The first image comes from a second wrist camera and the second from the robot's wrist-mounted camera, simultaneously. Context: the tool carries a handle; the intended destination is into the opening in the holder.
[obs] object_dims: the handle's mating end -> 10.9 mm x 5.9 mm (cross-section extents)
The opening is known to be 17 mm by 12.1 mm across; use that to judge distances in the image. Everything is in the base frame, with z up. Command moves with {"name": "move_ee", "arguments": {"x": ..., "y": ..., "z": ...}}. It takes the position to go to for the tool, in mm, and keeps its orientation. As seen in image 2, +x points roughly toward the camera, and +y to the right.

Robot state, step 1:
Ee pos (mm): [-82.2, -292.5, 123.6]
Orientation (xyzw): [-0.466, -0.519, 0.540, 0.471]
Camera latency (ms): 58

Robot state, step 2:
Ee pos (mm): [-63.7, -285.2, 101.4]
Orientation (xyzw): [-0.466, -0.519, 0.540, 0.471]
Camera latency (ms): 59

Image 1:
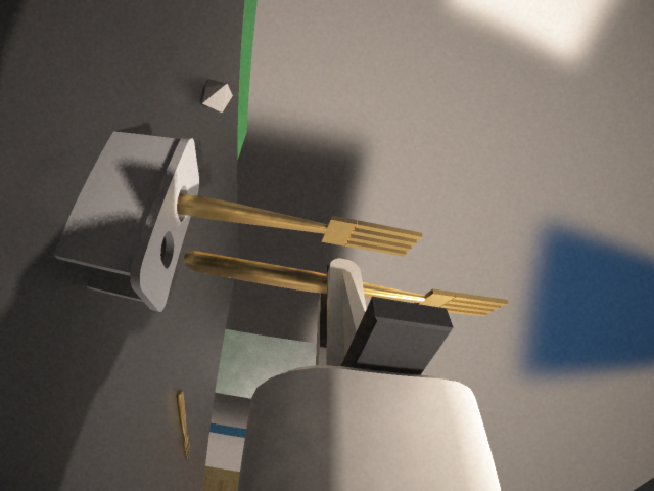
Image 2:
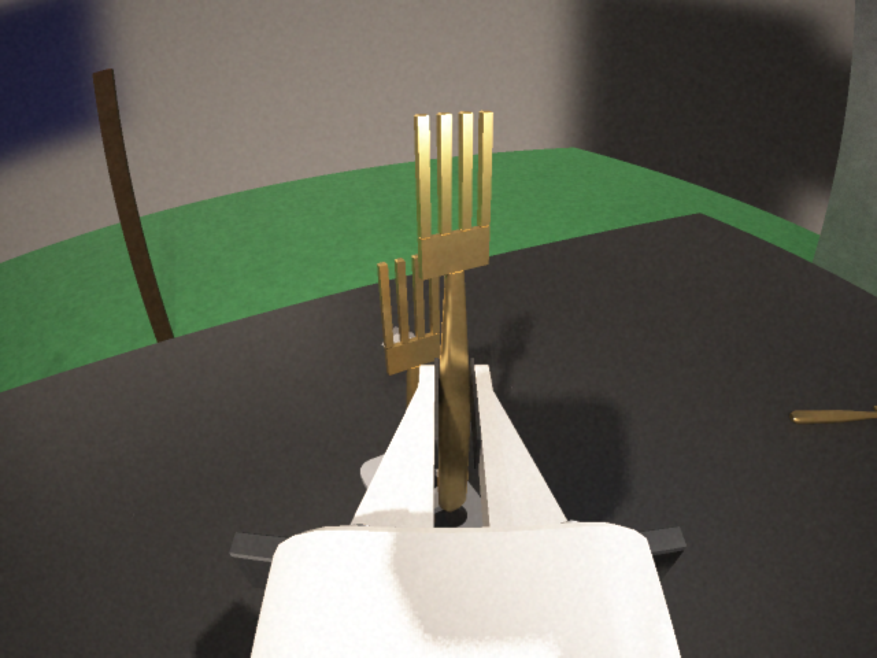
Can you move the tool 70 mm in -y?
{"name": "move_ee", "arguments": {"x": -63.7, "y": -355.2, "z": 101.4}}
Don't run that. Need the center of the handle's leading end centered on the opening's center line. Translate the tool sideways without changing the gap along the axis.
{"name": "move_ee", "arguments": {"x": -63.7, "y": -287.6, "z": 101.4}}
